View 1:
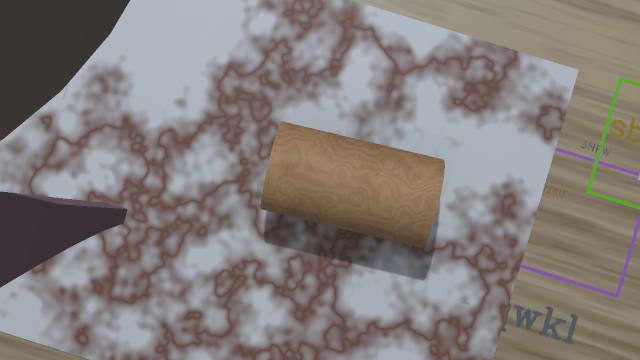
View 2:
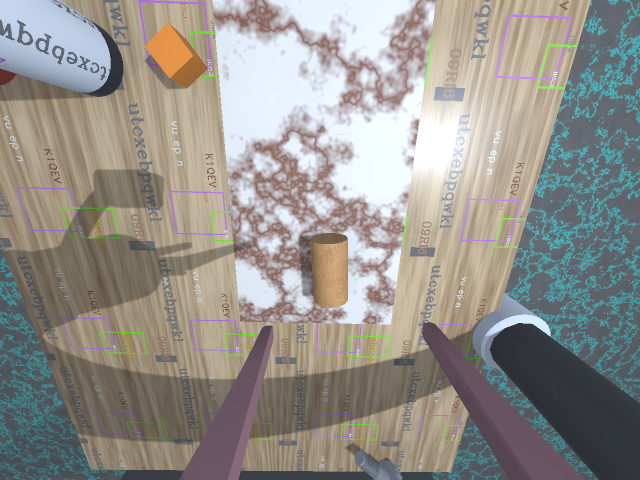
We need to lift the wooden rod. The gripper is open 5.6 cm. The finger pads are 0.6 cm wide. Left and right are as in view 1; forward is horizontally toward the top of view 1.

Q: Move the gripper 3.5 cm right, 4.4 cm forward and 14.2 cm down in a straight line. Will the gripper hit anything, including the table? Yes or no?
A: No
